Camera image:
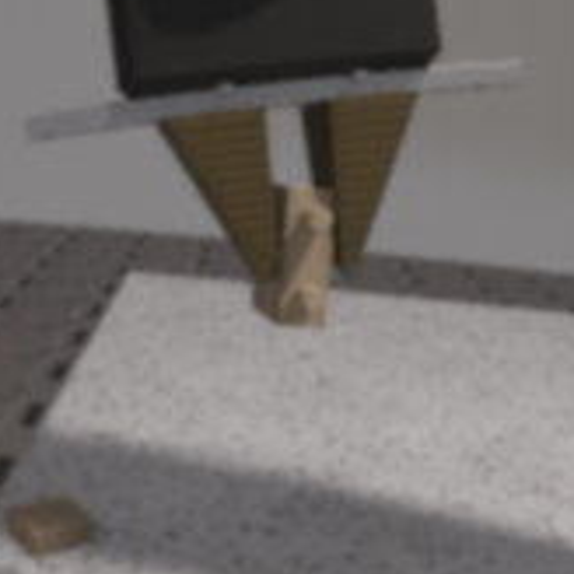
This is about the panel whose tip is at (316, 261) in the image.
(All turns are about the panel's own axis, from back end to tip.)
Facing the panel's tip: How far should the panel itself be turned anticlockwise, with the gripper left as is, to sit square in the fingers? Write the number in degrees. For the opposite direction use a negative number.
12

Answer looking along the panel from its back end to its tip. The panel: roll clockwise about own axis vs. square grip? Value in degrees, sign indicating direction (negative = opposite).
-12
